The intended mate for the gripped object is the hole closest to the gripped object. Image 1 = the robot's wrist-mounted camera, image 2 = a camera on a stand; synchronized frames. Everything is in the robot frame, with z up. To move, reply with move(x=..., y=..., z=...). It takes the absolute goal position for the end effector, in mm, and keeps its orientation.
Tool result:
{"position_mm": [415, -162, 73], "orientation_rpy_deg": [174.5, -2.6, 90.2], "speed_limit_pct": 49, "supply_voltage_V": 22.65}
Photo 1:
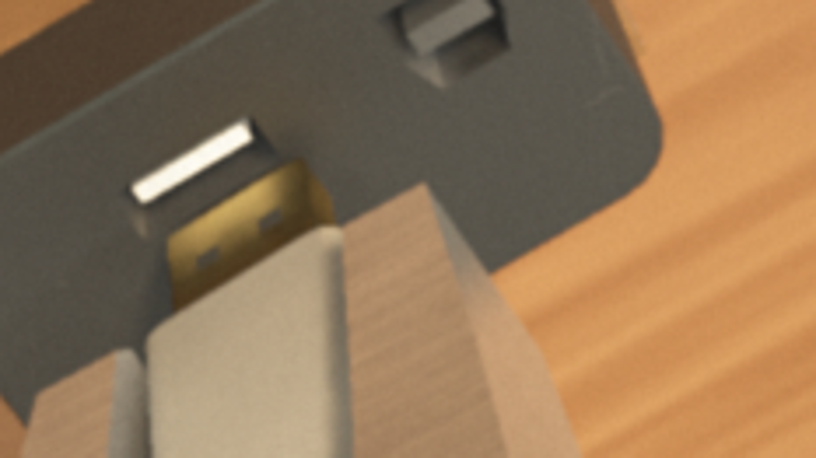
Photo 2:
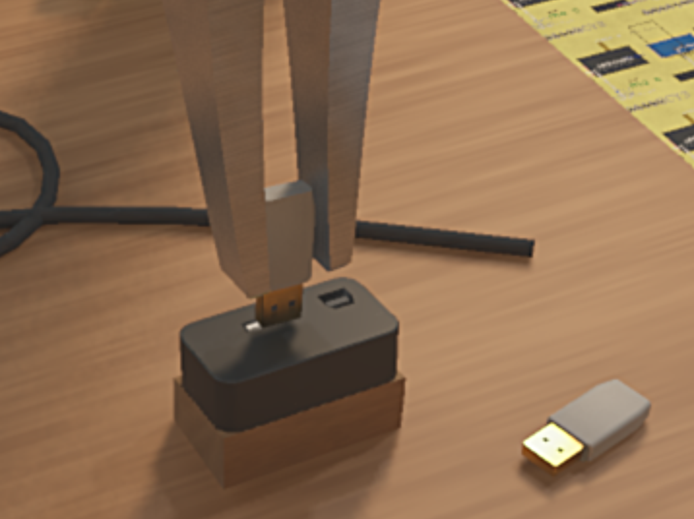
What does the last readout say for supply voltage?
22.65 V
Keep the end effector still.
move(x=415, y=-162, z=73)
